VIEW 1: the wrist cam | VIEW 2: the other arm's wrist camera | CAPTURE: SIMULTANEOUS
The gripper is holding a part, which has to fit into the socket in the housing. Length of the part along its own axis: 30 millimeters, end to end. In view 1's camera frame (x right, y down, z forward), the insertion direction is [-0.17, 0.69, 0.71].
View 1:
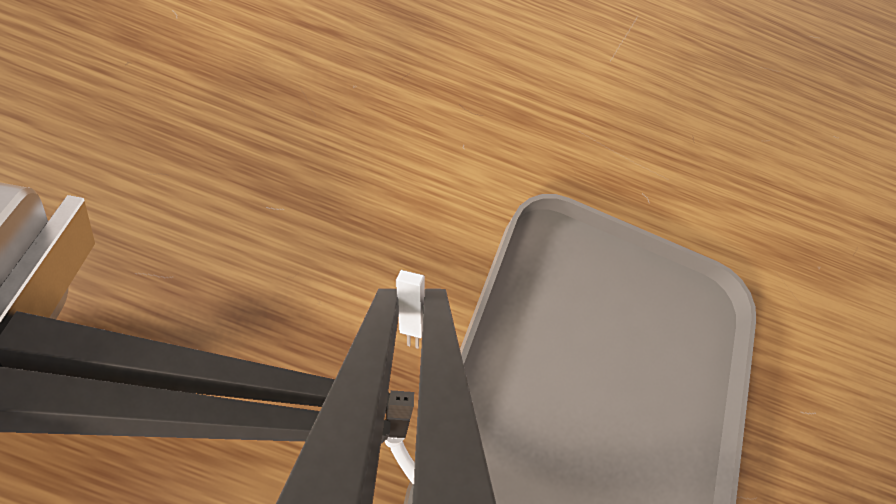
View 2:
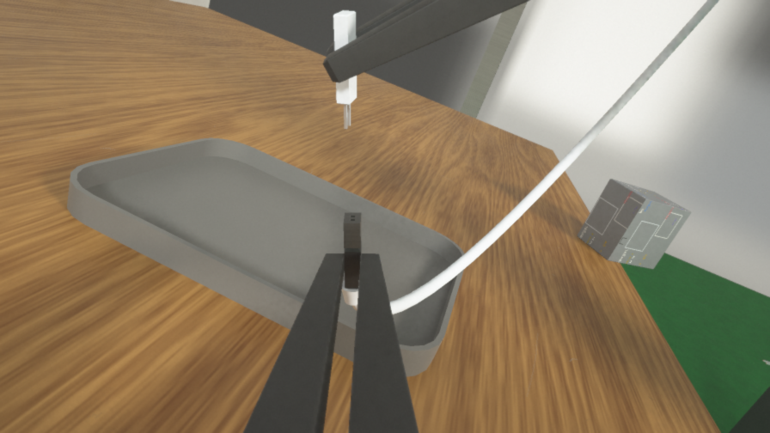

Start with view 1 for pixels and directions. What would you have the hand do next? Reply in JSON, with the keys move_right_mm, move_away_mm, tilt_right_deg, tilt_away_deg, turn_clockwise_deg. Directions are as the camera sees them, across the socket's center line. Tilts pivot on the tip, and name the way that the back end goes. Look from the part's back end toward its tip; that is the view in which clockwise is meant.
{"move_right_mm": 0.2, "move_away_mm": -1.1, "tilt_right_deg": 8, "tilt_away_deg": 1, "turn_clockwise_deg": -17}
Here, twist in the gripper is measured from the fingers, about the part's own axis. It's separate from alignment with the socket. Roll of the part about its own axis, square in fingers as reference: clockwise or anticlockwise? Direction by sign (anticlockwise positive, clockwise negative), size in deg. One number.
-17
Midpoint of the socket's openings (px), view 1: (402, 398)
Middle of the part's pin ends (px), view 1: (413, 346)
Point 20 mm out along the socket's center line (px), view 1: (409, 364)
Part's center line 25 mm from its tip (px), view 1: (410, 289)
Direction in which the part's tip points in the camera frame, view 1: [-0.02, 0.69, 0.72]
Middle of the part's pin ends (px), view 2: (347, 126)
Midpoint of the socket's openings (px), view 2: (352, 217)
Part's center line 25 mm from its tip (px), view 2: (345, 32)
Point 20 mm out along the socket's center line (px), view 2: (351, 154)
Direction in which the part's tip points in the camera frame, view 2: [-0.02, 0.84, 0.54]
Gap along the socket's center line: 28.0 mm
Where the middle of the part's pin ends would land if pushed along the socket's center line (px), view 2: (349, 217)
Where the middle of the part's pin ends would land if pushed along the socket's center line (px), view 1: (402, 395)
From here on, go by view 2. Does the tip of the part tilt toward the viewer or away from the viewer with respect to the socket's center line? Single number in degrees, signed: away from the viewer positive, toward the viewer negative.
9
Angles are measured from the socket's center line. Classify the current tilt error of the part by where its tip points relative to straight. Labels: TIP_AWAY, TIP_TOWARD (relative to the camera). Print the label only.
TIP_AWAY
